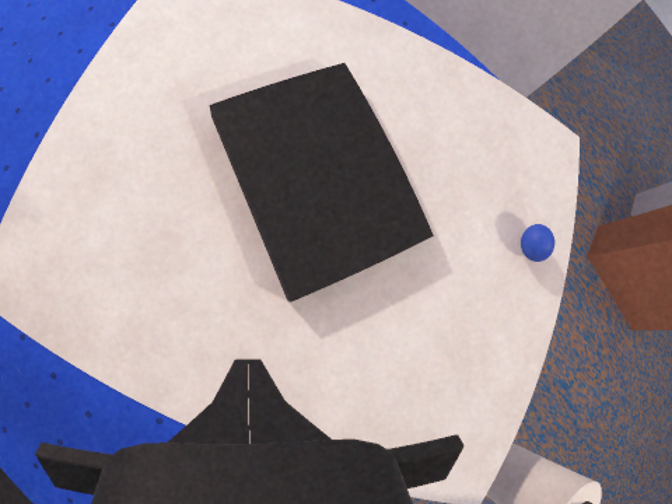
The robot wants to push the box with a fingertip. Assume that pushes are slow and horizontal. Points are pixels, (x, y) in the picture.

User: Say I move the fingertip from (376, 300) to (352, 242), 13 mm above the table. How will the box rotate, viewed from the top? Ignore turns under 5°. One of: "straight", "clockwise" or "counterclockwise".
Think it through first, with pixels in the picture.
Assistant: In the picture, it goes mostly up.
The center of mass is at (320, 172).
The push's line passes through the center of mass.
Pushing up, through the center of mass, slides it with almost no turn.
Answer: straight
